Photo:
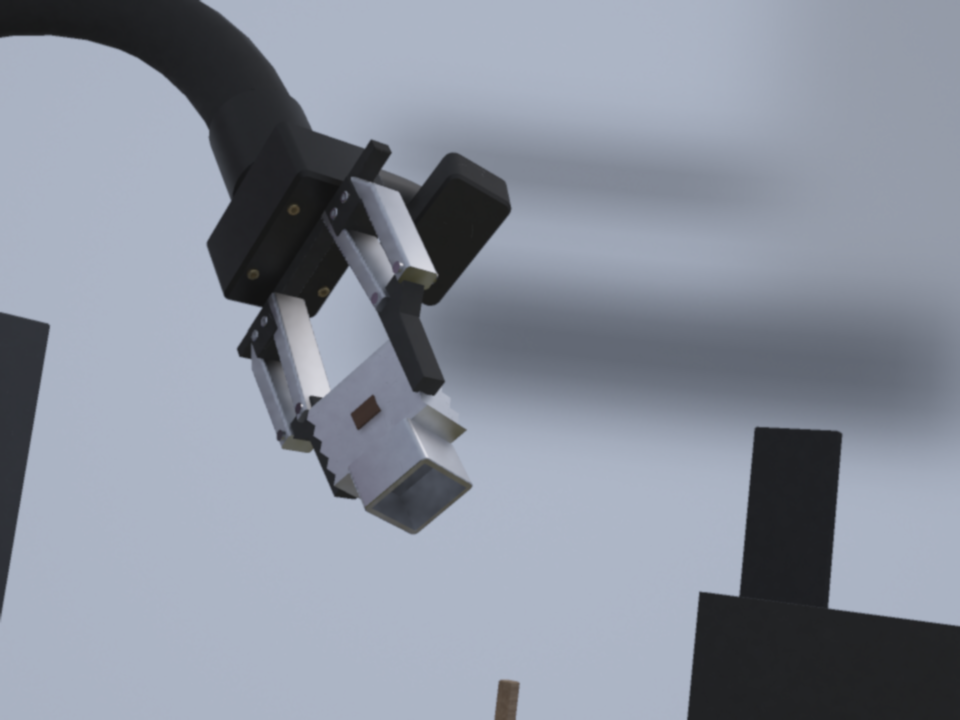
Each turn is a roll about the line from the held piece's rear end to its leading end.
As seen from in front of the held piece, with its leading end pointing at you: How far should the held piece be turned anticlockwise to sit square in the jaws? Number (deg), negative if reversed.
+18

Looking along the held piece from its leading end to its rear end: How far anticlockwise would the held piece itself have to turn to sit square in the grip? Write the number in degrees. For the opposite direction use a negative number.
+18
